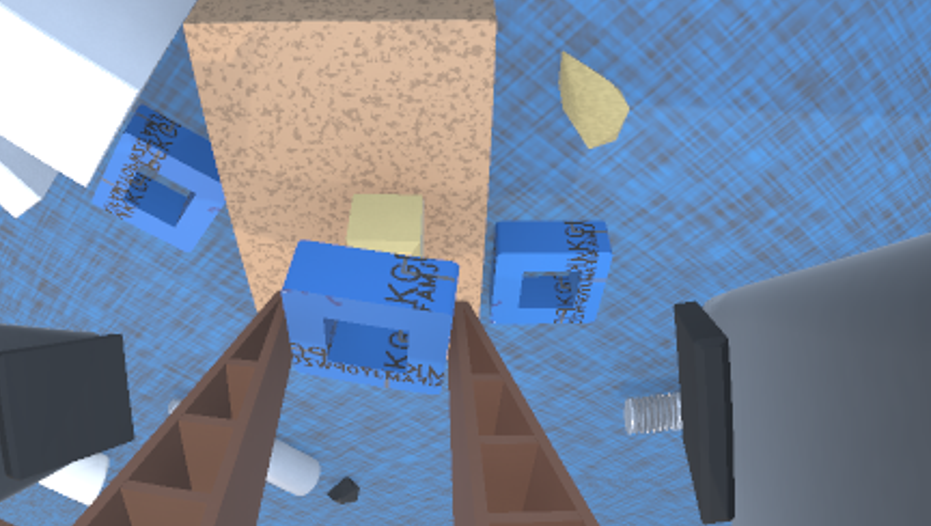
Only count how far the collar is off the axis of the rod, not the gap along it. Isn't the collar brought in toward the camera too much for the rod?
Yes
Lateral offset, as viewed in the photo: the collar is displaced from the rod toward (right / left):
Left
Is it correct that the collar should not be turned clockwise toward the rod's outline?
Yes
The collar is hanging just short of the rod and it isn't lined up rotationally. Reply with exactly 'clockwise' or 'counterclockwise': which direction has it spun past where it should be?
clockwise
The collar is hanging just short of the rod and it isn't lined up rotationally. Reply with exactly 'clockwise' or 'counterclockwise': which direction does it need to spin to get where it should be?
counterclockwise
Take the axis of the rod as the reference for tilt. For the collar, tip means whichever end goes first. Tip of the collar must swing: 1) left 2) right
1
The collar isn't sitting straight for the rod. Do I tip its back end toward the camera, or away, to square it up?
Toward
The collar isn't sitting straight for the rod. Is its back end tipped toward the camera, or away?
Away
